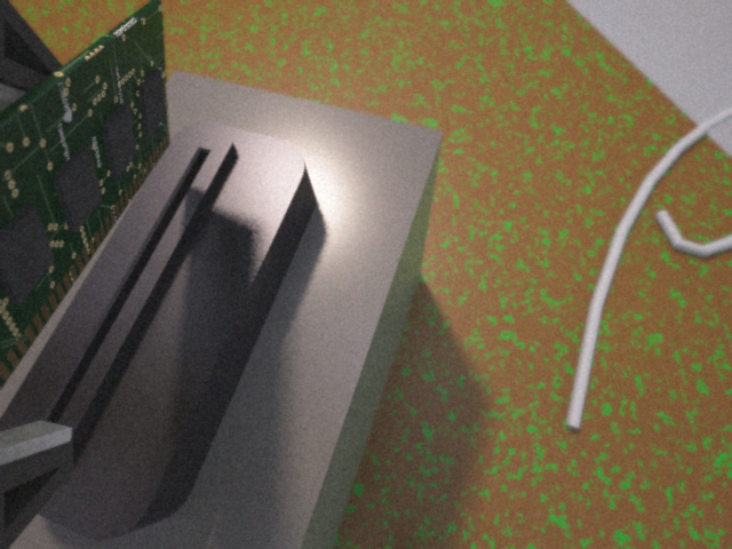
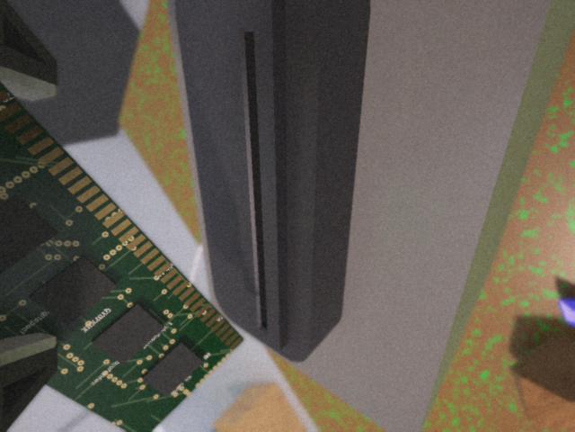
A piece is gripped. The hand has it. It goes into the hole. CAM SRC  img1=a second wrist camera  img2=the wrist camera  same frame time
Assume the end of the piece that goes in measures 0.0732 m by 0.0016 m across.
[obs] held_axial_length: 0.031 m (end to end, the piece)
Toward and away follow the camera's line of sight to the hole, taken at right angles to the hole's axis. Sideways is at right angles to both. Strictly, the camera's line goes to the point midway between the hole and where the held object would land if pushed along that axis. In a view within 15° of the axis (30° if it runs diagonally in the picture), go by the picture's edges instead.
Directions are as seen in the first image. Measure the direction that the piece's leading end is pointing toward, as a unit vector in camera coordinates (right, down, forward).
[-0.29, 0.64, 0.72]

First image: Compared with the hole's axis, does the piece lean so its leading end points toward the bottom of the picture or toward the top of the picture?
down

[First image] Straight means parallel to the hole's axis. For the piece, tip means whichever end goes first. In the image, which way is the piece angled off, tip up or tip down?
Tip down

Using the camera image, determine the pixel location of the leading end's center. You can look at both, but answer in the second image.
(146, 235)

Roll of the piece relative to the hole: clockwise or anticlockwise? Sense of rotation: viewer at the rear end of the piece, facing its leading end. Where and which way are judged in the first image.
anticlockwise

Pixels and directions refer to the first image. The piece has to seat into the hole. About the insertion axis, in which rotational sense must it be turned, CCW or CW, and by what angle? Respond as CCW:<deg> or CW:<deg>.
CW:14

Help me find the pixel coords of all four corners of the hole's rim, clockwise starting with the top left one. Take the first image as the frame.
(198, 151), (206, 153), (46, 437), (36, 433)

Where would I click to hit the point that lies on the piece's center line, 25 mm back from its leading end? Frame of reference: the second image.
(27, 328)

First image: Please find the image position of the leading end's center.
(90, 252)

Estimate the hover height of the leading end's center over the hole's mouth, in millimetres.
22.6 mm

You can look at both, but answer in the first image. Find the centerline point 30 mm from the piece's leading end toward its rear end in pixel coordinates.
(45, 90)

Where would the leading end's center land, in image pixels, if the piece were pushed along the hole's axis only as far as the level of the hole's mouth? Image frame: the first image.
(158, 292)

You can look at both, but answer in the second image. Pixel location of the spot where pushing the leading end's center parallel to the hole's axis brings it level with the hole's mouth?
(232, 198)

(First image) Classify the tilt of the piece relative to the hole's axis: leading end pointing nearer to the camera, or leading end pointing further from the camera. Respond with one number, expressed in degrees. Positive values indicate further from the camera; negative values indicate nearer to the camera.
9

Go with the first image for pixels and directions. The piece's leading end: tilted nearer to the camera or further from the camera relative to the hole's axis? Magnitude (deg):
further, 9°

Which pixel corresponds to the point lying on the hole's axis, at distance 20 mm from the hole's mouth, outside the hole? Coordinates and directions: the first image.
(68, 239)

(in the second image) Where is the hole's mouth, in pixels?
(256, 213)

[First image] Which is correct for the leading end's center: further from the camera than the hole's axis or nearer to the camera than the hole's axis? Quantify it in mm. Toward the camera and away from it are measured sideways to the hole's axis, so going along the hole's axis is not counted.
nearer, 8.2 mm

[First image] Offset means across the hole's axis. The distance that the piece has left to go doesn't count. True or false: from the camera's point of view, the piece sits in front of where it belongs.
True

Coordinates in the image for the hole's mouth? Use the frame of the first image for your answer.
(131, 276)

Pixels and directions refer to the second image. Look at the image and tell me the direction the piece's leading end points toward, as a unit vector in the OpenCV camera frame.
[0.72, -0.64, 0.28]
